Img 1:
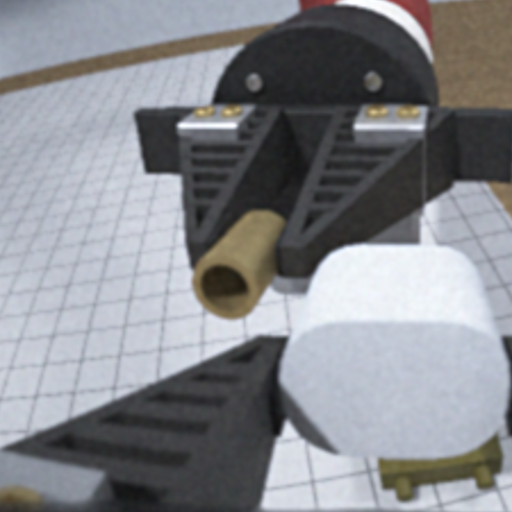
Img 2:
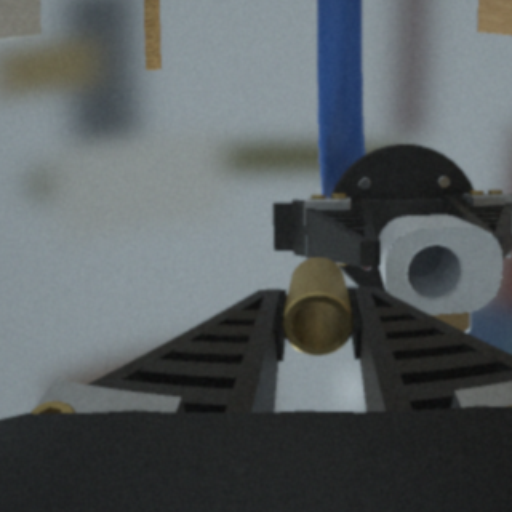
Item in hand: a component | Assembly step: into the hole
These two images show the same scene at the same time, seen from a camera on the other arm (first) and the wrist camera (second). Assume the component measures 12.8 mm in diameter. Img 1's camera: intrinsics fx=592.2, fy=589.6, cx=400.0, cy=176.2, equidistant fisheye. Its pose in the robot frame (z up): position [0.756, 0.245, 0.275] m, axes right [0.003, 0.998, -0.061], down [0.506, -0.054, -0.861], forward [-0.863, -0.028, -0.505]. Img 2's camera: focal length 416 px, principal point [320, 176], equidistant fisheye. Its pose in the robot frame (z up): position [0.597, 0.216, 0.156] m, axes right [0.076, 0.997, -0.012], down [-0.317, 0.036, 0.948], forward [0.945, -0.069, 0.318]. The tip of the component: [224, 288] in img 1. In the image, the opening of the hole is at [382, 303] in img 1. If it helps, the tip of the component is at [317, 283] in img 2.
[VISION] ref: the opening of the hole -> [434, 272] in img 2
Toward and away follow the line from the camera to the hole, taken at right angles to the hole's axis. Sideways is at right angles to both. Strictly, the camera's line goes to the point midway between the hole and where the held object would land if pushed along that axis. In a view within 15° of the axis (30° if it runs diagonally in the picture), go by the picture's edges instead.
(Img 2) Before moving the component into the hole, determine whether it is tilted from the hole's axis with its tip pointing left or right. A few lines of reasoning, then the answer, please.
Tip at [317, 283]
20 mm back along its center line: [317, 316]
If it were straight, that would be at [309, 310]
The difference has a component of 8.7 px right
At about 5.29 px/mm, that's 8.7 / 5.29 = 1.6 mm
Its tail end leans asin(1.6 / 20) = 5° that way, so its tip points left
Answer: left
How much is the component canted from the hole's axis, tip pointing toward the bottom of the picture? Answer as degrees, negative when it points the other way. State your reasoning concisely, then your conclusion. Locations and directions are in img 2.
Tip at [317, 283]
20 mm back along its center line: [317, 316]
If it were straight, that would be at [309, 310]
The difference has a component of 6.2 px toward the bottom of the picture
At about 4.93 px/mm, that's 6.2 / 4.93 = 1.3 mm
Its tail end leans asin(1.3 / 20) = 4° that way, so its tip points toward the top of the picture
Answer: -4
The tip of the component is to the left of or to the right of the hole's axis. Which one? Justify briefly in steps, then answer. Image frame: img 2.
Tip at [317, 283], hole at [434, 272]
Gap along the axis ≈ 0.8 mm
Pushed straight in, it lands at [318, 282]
Its miss has a component of 117.4 px left
Scale that way ≈ 4.24 px/mm
Offset = 117.4 / 4.24 = 27.7 mm
Answer: left
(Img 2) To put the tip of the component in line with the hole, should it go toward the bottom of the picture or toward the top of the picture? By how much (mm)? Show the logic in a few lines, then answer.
Tip at [317, 283], hole at [434, 272]
Gap along the axis ≈ 0.8 mm
Pushed straight in, it lands at [318, 282]
Its miss has a component of 9.7 px toward the bottom of the picture
Scale that way ≈ 4.09 px/mm
Offset = 9.7 / 4.09 = 2.4 mm
Answer: up, 2.4 mm
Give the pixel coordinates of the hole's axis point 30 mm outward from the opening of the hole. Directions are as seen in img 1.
[387, 246]
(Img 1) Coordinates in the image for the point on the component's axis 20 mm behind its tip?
[258, 245]
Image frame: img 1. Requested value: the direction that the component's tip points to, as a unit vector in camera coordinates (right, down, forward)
[-0.09, 0.27, -0.96]
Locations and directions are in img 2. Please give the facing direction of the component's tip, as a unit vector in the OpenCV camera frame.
[-0.01, -0.07, 1.00]
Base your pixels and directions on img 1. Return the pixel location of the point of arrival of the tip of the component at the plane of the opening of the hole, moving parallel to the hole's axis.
[223, 290]
